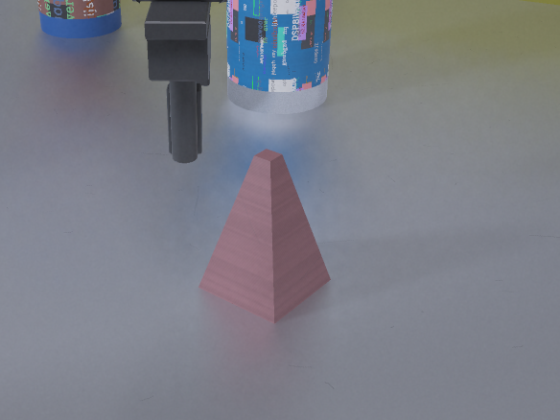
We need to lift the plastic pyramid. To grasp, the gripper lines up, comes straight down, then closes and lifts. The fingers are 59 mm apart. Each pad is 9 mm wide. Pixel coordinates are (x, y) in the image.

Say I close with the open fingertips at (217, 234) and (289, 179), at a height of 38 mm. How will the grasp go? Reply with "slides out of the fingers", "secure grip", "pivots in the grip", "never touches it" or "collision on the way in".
secure grip
